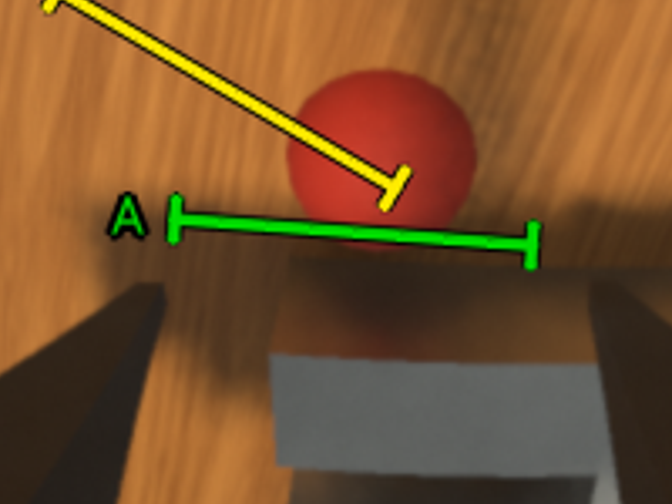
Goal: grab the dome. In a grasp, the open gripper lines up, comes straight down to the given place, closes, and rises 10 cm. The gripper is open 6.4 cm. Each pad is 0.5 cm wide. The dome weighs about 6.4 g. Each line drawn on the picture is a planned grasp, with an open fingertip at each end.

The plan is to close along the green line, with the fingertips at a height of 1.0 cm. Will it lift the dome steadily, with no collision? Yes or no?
No
